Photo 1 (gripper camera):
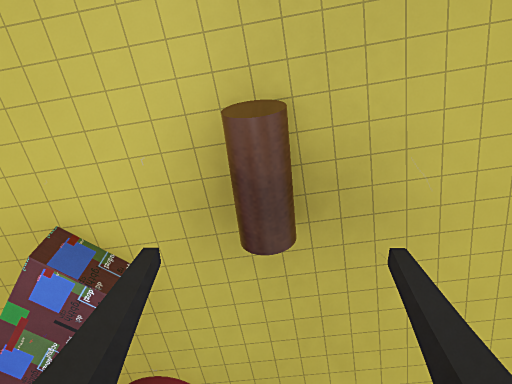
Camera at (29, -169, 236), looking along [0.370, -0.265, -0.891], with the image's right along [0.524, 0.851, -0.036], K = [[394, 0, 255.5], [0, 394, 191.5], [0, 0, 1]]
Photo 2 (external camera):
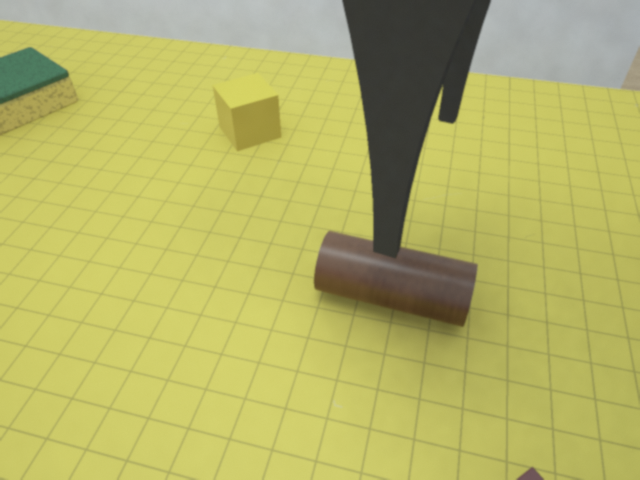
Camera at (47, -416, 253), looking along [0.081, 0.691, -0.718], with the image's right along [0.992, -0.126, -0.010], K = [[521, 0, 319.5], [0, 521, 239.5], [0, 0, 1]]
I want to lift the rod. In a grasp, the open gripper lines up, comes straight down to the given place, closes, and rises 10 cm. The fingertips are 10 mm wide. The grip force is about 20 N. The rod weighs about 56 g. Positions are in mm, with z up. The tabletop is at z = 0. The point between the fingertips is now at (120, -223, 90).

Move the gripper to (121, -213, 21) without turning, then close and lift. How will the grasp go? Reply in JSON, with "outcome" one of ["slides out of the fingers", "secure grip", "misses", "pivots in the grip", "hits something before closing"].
{"outcome": "secure grip"}

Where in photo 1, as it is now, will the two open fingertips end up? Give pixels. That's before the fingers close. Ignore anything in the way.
(201, 180) and (373, 180)

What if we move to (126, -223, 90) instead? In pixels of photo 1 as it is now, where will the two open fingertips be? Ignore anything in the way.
(166, 262) and (392, 263)
